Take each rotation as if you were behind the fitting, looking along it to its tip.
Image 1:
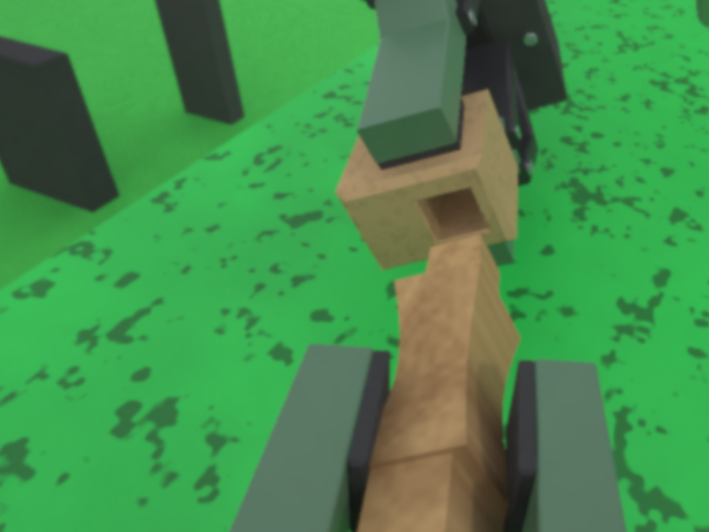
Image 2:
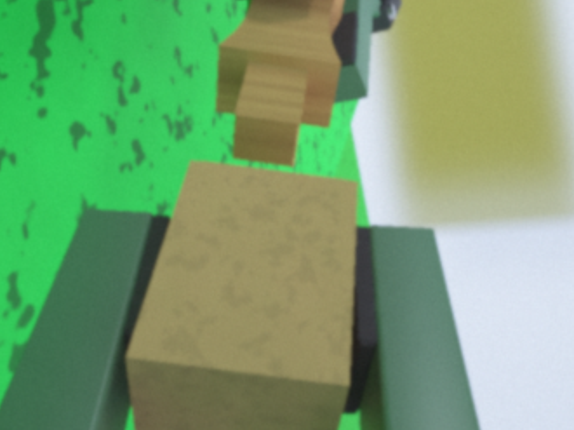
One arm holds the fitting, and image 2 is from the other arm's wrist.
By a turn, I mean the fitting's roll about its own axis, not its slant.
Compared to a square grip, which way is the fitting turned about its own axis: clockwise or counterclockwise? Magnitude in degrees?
counterclockwise, 25°
